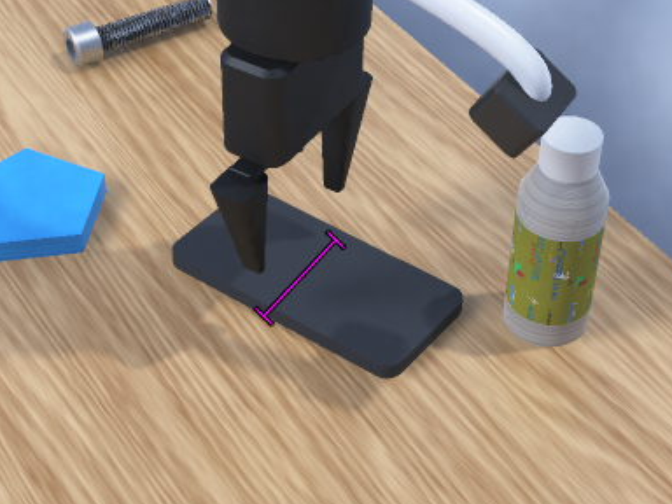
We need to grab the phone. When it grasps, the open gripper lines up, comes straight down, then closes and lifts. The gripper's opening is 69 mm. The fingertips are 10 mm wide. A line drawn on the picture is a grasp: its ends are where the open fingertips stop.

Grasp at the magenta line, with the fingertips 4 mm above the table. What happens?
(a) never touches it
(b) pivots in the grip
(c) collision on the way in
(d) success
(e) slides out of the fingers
c
